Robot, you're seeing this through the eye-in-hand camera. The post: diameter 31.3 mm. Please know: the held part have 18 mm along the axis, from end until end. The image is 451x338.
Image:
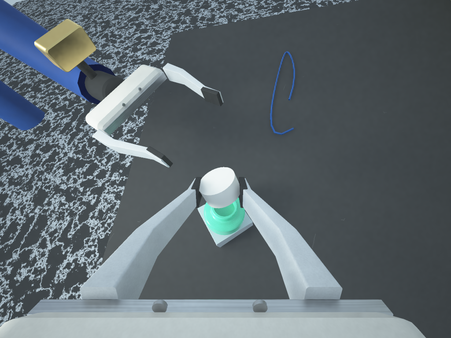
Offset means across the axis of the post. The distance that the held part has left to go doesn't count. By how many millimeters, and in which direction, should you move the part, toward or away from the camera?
5.0 mm away from the camera
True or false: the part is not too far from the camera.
True
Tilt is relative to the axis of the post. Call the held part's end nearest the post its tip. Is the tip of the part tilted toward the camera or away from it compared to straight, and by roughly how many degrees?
Toward the camera, 19.3°
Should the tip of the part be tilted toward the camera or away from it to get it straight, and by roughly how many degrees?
Away from the camera, 19.3°
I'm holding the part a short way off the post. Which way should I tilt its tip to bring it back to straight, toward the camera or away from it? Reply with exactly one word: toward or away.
away
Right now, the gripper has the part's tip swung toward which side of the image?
Right
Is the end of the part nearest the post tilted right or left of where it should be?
right
